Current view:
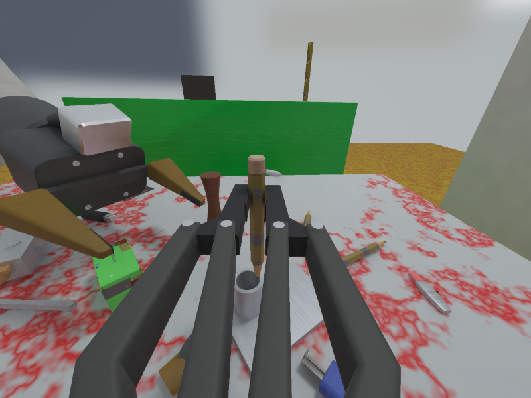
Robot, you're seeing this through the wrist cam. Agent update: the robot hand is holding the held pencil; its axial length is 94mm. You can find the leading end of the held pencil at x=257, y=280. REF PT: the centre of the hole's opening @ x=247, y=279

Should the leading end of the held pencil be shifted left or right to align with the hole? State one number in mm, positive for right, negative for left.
-7.4

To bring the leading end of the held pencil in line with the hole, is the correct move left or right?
left

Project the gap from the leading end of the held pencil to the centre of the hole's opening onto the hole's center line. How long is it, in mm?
0.2 mm

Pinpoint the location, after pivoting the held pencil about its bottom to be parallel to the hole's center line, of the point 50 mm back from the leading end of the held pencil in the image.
x=257, y=225

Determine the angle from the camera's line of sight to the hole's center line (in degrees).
41°

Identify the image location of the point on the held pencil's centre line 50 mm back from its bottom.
x=257, y=225

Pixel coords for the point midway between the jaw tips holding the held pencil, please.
x=257, y=192

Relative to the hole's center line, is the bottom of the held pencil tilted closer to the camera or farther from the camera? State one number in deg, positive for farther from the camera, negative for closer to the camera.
0

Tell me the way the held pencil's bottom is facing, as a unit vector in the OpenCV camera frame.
[-0.01, 0.88, 0.47]

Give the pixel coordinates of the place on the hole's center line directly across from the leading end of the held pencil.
x=247, y=279

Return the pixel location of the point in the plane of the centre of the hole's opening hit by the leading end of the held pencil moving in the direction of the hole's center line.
x=257, y=280
